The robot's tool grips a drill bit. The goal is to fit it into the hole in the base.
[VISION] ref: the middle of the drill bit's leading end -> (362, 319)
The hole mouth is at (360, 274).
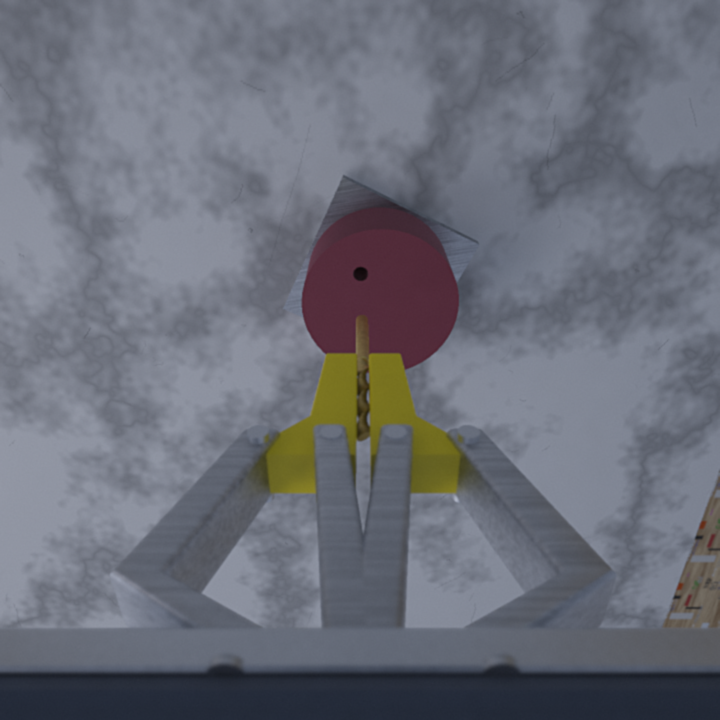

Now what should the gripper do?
Move the drill bit 0.6 mm to the left and 9.1 mm toward the viewer. Then slide it straight in.
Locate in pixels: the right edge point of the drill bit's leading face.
(368, 319)
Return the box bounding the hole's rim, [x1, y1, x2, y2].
[352, 266, 368, 281]
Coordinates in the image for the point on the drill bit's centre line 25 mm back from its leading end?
(362, 358)
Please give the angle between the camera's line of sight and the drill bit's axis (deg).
26
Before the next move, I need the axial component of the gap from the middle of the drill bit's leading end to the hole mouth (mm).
16.6
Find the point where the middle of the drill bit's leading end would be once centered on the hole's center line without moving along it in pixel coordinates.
(360, 293)
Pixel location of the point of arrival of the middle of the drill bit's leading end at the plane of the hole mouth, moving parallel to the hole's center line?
(362, 298)
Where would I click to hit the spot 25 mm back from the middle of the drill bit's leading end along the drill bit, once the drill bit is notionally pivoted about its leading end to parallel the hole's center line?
(361, 358)
